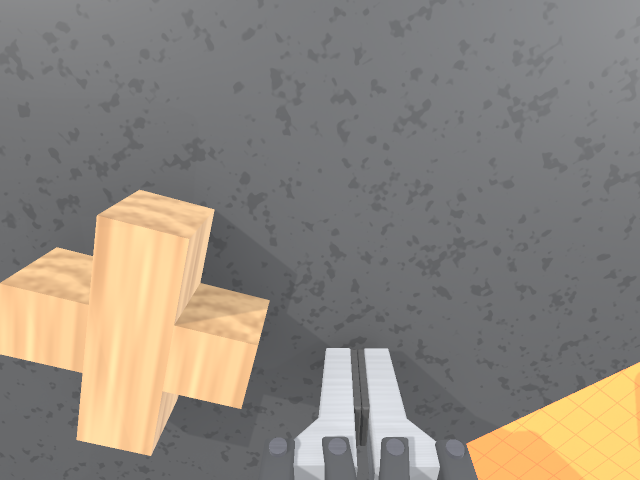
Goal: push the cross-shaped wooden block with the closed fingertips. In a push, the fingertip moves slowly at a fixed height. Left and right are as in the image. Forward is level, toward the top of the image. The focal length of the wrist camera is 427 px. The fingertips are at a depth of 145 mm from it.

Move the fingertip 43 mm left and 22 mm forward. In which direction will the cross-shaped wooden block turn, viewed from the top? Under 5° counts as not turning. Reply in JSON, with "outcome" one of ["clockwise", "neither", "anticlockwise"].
{"outcome": "anticlockwise"}
